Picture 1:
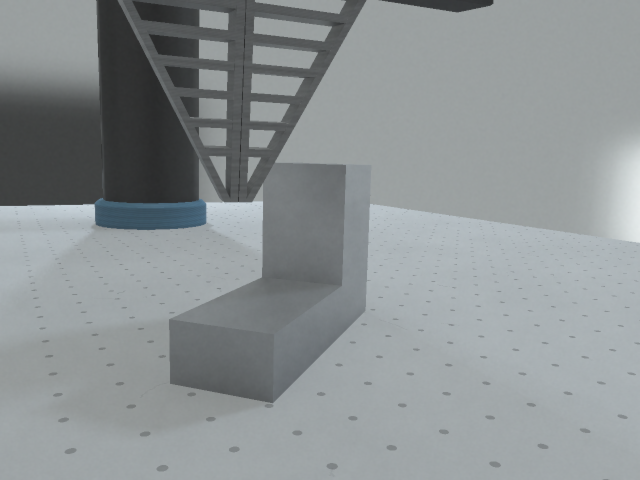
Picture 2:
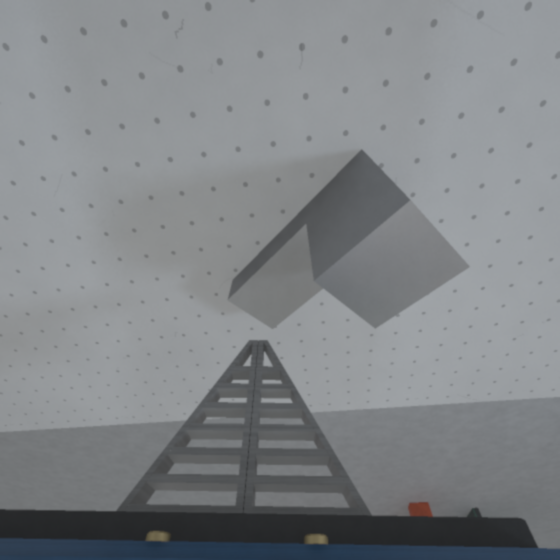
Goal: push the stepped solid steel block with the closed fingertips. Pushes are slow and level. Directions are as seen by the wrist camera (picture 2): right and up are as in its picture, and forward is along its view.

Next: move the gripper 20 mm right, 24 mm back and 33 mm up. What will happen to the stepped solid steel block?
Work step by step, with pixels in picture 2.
The push goes from [258, 344] to [316, 254].
In picture 2, it goes mostly up.
The center of mass is at [335, 247]. Projected to the push's height, it's at [346, 284].
The push's line passes left of the center of mass.
Pushing up, left of the center of mass, turns it clockwise.
Answer: It slides, and turns clockwise by about 10° (seen from above).
